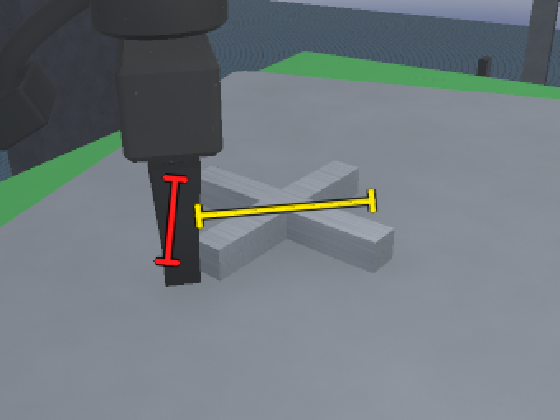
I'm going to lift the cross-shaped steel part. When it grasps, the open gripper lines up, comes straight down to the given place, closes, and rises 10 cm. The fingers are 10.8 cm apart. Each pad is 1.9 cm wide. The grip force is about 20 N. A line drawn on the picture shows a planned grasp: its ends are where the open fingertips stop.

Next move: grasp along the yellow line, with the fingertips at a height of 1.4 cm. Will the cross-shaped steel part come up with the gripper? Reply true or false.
true
